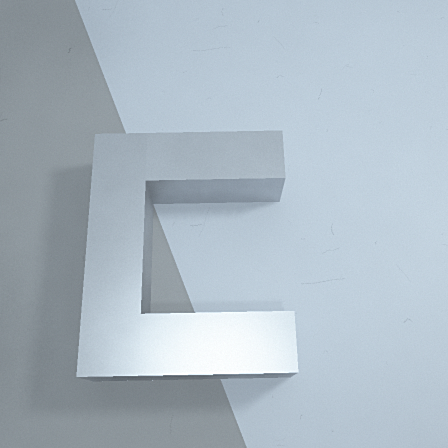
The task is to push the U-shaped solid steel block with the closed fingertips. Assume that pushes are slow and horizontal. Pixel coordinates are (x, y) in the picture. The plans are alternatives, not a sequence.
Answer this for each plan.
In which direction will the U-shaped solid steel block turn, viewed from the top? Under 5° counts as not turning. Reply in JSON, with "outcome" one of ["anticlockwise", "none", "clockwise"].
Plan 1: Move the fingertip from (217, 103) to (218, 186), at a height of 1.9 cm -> {"outcome": "clockwise"}
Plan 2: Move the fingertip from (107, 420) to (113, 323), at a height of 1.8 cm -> {"outcome": "clockwise"}
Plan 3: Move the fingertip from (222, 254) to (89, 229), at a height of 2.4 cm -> {"outcome": "none"}
